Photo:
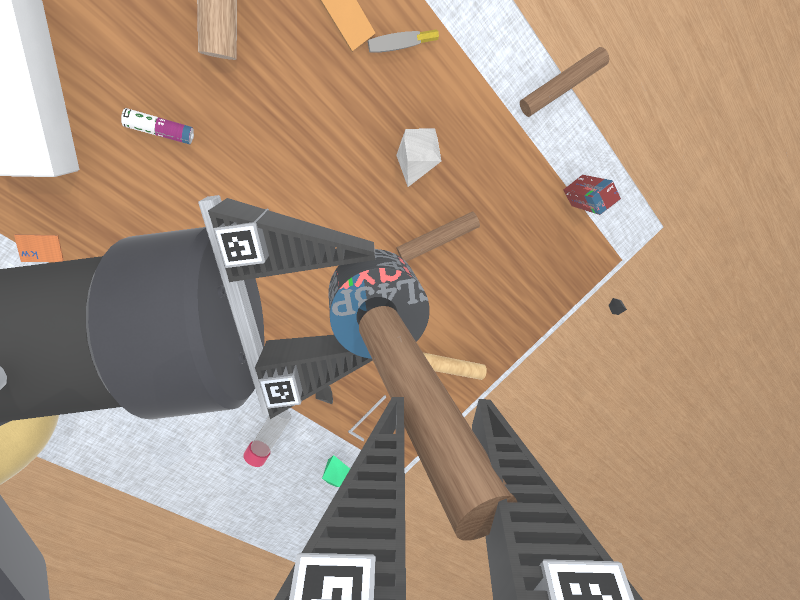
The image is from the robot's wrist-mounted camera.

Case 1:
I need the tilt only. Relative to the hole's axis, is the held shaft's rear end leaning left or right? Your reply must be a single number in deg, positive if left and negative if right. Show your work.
Leading end at (379, 324)
50 mm back along its center line: (428, 413)
If it were straight, that would be at (400, 398)
The difference has a component of 23.7 px right
At about 3.2 px/mm, that's 23.7 / 3.2 = 7.4 mm
Its rear end leans asin(7.4 / 50) = 9° that way, so its leading end points left
So: -9

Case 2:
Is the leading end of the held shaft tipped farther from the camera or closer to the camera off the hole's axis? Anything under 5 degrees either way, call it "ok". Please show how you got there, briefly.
Leading end at (379, 324)
50 mm back along its center line: (428, 413)
If it were straight, that would be at (400, 398)
The difference has a component of 25.3 px farther from the camera
At about 2.55 px/mm, that's 25.3 / 2.55 = 9.9 mm
Its rear end leans asin(9.9 / 50) = 11° that way, so its leading end points closer to the camera
So: closer

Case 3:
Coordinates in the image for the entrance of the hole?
(377, 316)

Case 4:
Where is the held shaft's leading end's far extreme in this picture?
(383, 339)

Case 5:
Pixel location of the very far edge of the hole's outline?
(382, 333)

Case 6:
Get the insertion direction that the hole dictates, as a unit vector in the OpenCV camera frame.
[-0.15, -0.40, 0.91]

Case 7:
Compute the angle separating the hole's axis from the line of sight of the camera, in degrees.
27 degrees

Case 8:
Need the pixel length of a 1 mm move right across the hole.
2.3

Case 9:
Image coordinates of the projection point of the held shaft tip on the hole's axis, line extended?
(379, 324)

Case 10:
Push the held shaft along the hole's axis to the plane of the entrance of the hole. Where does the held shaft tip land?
(377, 316)
